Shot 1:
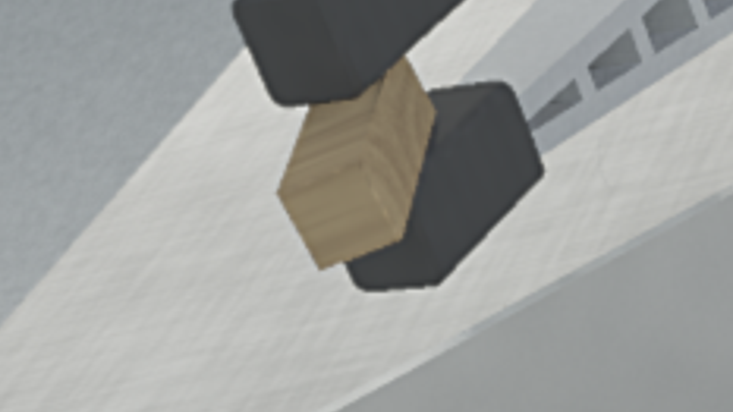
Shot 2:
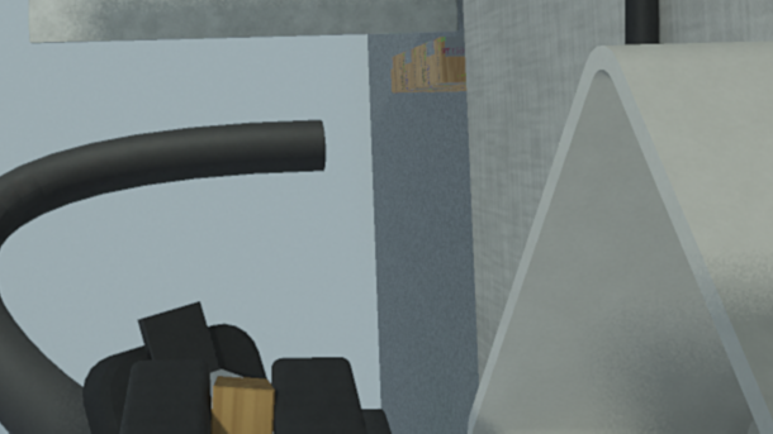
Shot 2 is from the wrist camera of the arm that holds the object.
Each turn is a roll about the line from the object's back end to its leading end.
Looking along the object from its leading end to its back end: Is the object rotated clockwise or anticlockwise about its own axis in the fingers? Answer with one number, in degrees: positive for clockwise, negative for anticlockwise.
-4.9
